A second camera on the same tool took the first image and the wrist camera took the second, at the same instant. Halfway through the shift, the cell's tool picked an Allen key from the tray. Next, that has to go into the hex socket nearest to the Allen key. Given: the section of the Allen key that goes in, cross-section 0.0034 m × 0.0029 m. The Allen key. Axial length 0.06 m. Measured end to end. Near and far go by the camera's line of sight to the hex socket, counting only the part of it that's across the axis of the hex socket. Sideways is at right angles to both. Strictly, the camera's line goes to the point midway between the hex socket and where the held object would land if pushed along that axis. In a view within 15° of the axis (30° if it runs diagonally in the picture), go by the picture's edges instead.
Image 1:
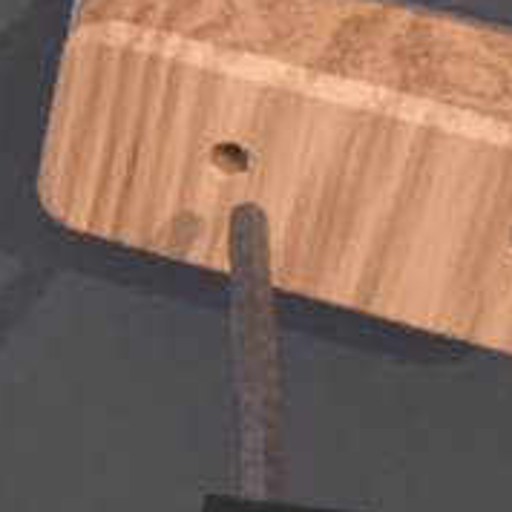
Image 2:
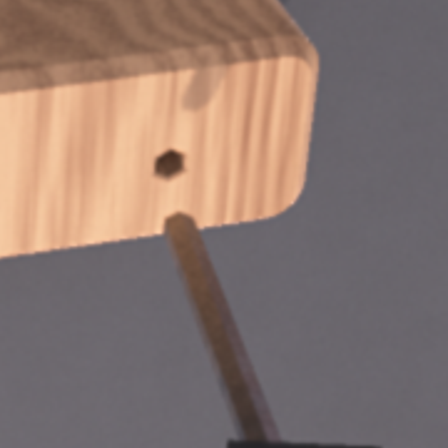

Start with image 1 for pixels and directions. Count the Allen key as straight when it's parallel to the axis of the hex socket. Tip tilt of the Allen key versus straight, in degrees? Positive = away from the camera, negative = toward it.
-3.3°
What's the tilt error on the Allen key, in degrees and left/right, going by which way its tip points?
7.9° left
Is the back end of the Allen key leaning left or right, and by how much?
Right, 7.9°
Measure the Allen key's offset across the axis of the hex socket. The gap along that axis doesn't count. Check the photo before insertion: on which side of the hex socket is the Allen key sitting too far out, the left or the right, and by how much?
The right, 2.3 mm
